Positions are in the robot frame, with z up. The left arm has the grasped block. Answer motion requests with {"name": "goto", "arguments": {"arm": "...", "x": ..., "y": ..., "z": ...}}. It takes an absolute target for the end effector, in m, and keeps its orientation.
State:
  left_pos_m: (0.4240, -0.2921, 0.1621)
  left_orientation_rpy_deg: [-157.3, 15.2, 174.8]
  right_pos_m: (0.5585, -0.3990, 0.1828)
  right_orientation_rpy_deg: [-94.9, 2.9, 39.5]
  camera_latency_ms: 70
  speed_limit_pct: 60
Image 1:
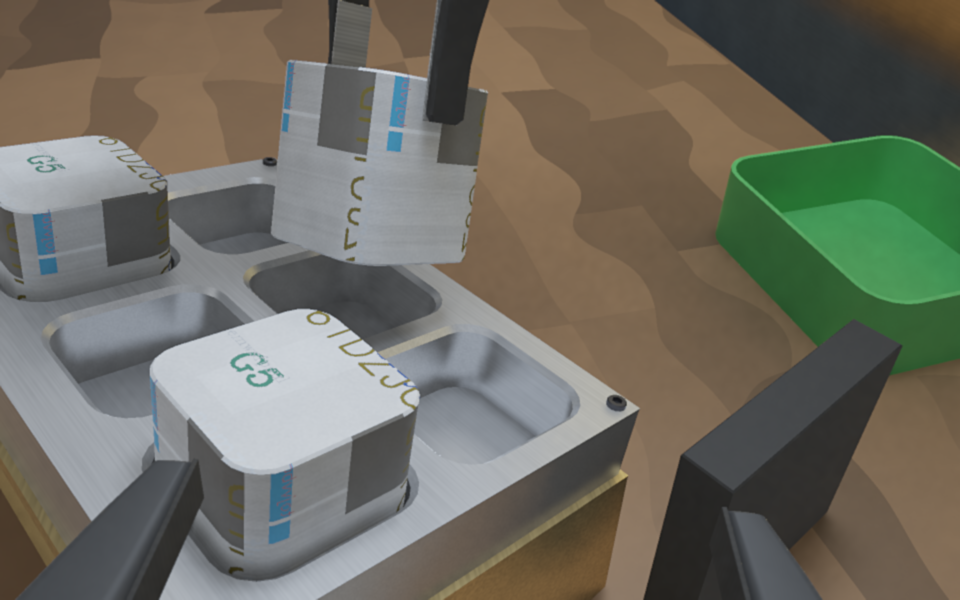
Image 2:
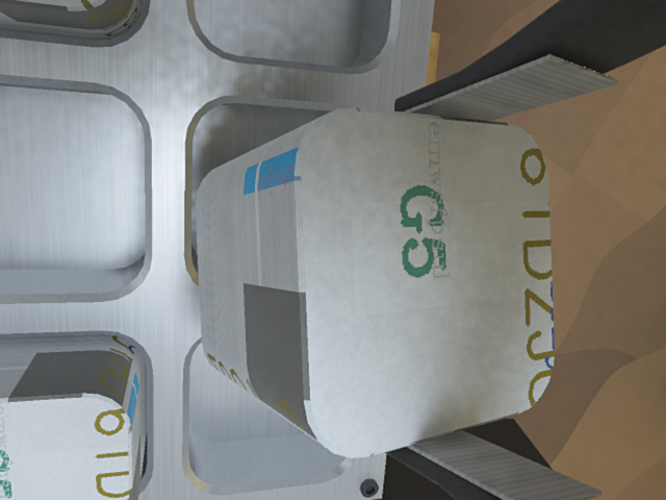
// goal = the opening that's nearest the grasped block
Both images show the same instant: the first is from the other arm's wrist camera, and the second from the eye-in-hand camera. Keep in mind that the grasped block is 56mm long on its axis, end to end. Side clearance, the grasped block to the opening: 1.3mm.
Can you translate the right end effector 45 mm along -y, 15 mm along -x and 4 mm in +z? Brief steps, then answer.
Now at (0.5585, -0.3990, 0.1828)
Move by (-0.0150, -0.0450, 0.0040)
x: 0.5585 - 0.0150 = 0.5435
y: -0.3990 - 0.0450 = -0.4440
z: 0.1828 + 0.0040 = 0.1868
Answer: {"name": "goto", "arguments": {"arm": "right", "x": 0.5435, "y": -0.4440, "z": 0.1868}}
